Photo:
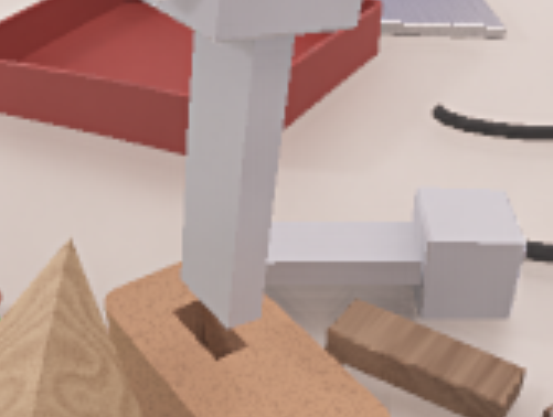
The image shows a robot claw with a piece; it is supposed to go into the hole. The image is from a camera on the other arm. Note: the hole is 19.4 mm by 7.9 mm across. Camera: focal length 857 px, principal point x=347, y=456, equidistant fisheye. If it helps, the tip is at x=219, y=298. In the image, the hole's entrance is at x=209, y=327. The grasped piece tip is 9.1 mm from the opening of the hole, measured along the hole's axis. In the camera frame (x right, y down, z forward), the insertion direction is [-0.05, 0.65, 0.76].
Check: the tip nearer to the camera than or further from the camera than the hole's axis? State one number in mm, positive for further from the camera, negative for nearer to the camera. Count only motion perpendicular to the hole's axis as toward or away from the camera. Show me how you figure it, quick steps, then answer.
Tip at x=219, y=298, hole at x=209, y=327
Gap along the axis ≈ 9.1 mm
Pushed straight in, it lands at x=222, y=331
Its miss has a component of 4.7 px nearer to the camera
Scale that way ≈ 3.07 px/mm
Offset = 4.7 / 3.07 = 1.5 mm
So: -1.5

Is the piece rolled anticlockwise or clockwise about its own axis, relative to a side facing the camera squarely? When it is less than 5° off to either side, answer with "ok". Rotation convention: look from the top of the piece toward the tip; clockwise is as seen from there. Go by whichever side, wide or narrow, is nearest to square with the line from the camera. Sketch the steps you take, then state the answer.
Across its tip, its midline runs from x=203, y=303 to x=235, y=293
Square to the camera, that would run from x=201, y=297 to x=238, y=299
So it's rolled about 33° anticlockwise
So: Anticlockwise

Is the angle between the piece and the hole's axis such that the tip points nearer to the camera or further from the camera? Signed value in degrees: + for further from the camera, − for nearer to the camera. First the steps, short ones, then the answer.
If it were straight, the piece would be seen about 51° from end-on
It's seen about 54° from end-on
Its top leans 54 - 51 = 3° further from the camera, so its tip points nearer to the camera
So: -3

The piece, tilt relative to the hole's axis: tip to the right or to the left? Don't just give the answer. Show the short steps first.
Tip at x=219, y=298
50 mm back along its center line: x=238, y=69
If it were straight, that would be at x=207, y=74
The difference has a component of 31.6 px to the right
At about 5.84 px/mm, that's 31.6 / 5.84 = 5.4 mm
Its top leans asin(5.4 / 50) = 6° that way, so its tip points to the left
So: Left
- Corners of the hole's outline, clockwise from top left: x=171, y=311, x=202, y=297, x=249, y=345, x=216, y=360
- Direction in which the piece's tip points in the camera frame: [-0.15, 0.68, 0.71]
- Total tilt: 7°
